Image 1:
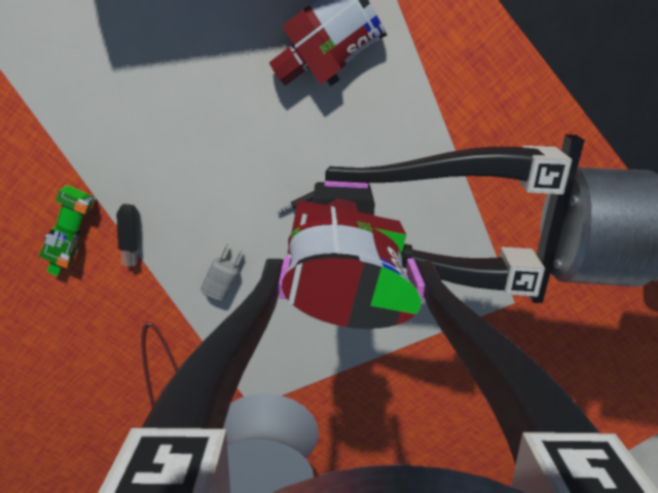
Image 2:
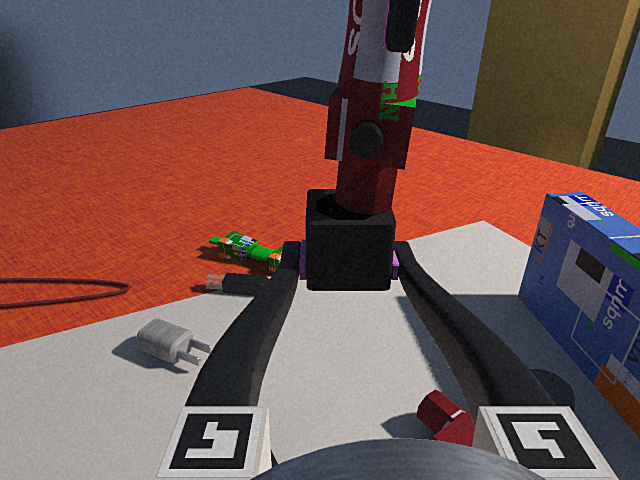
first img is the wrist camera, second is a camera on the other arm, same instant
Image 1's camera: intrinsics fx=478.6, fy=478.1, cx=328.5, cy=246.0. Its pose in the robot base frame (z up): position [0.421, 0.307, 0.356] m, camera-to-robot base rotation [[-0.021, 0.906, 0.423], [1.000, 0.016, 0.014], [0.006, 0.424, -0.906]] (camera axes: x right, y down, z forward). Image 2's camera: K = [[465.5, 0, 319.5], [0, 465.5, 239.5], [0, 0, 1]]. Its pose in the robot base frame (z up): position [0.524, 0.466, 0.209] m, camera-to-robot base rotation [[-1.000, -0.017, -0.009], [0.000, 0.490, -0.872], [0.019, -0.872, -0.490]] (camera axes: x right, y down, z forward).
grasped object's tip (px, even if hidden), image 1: (340, 218)
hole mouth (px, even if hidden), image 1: (343, 228)
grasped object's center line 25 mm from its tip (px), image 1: (343, 237)
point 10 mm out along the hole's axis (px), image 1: (343, 236)
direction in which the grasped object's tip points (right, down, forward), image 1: [-0.02, -0.38, 0.93]
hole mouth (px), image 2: (348, 205)
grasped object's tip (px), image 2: (363, 201)
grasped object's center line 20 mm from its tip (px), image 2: (371, 147)
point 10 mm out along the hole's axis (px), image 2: (349, 178)
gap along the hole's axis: 0.8 mm
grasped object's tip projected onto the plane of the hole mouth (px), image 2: (363, 204)
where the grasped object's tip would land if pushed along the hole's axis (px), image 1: (340, 218)
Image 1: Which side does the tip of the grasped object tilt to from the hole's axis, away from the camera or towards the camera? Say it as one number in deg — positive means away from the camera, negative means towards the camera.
4.0
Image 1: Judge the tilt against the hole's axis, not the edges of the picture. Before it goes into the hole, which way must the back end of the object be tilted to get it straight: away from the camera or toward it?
The back end must be tilted 4.0° away from the camera.
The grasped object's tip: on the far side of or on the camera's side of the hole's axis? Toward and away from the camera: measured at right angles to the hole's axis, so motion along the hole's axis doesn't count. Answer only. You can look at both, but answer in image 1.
camera's side
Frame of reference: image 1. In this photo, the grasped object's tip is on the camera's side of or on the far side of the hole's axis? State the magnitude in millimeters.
5.5 mm to the camera's side
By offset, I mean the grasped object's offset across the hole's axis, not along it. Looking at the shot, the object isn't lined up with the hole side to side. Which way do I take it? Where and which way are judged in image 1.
Right
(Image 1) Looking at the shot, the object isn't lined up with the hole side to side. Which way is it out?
Left
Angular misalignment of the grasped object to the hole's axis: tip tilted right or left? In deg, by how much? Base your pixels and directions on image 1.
1.4° left
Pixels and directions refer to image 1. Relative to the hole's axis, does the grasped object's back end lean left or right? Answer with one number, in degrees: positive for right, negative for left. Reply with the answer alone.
1.4
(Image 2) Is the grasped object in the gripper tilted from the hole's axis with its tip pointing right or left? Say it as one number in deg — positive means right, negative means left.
-4.2
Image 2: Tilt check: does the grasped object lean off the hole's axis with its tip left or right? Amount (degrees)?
4.2° left
